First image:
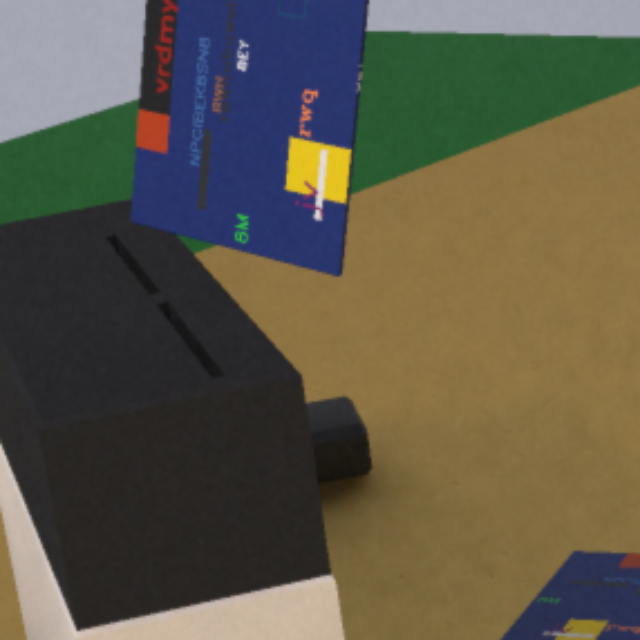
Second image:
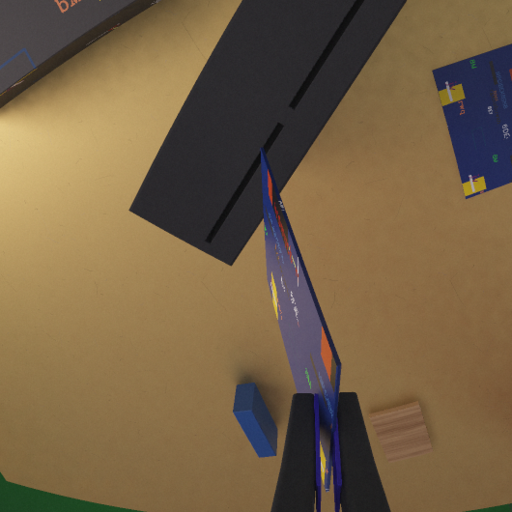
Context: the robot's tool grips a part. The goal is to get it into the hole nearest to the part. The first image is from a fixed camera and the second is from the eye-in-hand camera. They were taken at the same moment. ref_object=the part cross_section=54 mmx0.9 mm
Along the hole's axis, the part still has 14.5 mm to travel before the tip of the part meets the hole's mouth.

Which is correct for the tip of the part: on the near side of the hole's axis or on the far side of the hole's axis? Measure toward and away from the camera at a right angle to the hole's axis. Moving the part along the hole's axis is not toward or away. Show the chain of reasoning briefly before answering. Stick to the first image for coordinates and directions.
The first image: leading end at (232, 248), hole at (189, 336)
The second image: leading end at (265, 218), hole at (242, 187)
Let g be the gap along the axis, d the offset away from the first image's camera, and s the offset to the right in the first image
s ≈ 10.3 mm
In the first image it looks 14.5 mm out along the axis: 0.96 g + 0.28 d = 14.5
In the second image it looks 8.4 mm out along the axis: 0.43 g - 0.82 d + 0.38 s = 8.4
Solving: g = 14.5 mm, d = 2.1 mm
So: Far side
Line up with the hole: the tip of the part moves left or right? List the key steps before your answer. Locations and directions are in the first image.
Leading end at (232, 248), hole at (189, 336)
Gap along the axis ≈ 14.5 mm
Pushed straight in, it lands at (244, 324)
Its miss has a component of 56.1 px right
Scale that way ≈ 5.47 px/mm
Offset = 56.1 / 5.47 = 10.3 mm
So: Left
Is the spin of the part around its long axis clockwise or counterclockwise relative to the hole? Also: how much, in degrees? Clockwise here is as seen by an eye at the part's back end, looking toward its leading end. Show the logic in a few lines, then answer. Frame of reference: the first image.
Across its leading end, its midline runs from (137, 223) to (334, 275)
Matched to the hole, that would run from (204, 223) to (262, 276)
So it's rolled about 32° counterclockwise
So: 32° counterclockwise
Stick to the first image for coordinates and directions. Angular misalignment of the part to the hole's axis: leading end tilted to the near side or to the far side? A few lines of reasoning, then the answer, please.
If it were straight, the part would be seen about 76° from end-on
It's seen about 80° from end-on
Its back end leans 80 - 76 = 4° to the far side, so its leading end points to the near side
So: Near side
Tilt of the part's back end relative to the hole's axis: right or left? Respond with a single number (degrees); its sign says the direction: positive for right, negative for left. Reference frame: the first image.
14
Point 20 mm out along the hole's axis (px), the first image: (171, 230)
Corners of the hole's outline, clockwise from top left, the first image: (156, 302), (167, 300), (226, 374), (213, 377)
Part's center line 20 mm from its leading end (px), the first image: (241, 138)
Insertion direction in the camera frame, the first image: [0.14, 0.92, 0.36]
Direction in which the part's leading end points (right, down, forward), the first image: [-0.09, 0.95, 0.29]
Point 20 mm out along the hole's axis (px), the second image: (235, 212)
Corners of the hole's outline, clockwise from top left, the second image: (278, 122), (284, 126), (210, 243), (205, 240)
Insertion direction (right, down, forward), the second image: [0.00, -0.33, 0.94]
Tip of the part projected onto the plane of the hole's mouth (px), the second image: (267, 199)
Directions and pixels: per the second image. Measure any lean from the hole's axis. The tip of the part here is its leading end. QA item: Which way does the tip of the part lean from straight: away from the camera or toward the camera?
The tip leans 3° toward the camera.
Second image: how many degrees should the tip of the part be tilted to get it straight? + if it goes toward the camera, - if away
-3°
